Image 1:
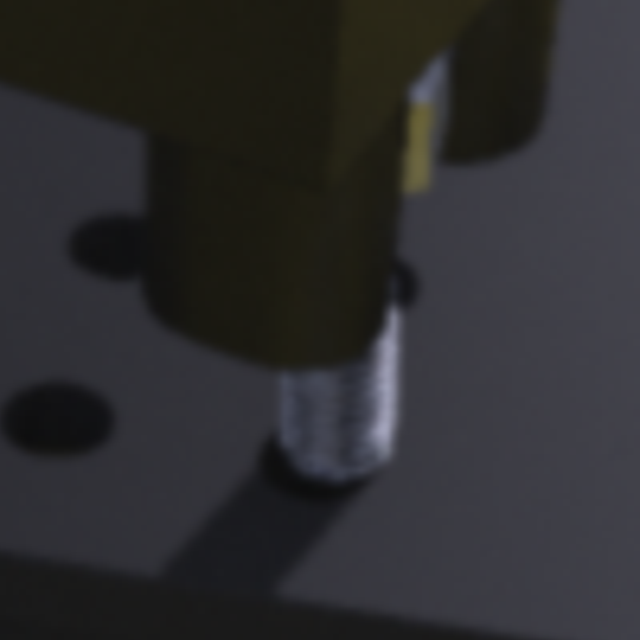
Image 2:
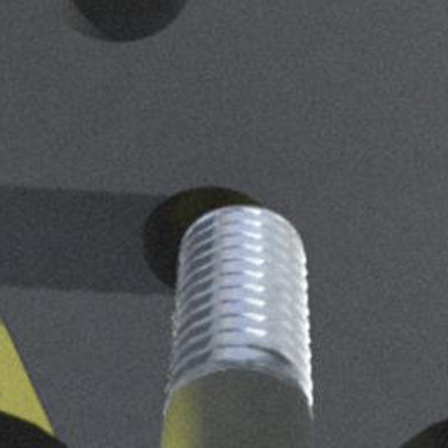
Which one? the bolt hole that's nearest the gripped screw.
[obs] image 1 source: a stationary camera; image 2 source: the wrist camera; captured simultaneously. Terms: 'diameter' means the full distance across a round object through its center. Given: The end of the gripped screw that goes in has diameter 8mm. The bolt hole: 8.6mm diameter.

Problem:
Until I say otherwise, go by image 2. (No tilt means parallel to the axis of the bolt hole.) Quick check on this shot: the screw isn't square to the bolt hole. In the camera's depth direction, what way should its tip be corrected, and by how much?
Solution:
Toward the camera, 3°
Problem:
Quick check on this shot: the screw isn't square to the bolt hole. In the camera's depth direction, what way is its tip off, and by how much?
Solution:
Away from the camera, 3°
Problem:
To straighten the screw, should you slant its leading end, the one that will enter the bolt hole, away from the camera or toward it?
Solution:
toward
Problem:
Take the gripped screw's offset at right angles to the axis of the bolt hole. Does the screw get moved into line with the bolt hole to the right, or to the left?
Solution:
left
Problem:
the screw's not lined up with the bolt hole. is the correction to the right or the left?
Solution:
to the left
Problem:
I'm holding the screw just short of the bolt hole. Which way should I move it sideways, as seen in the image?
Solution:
Left.
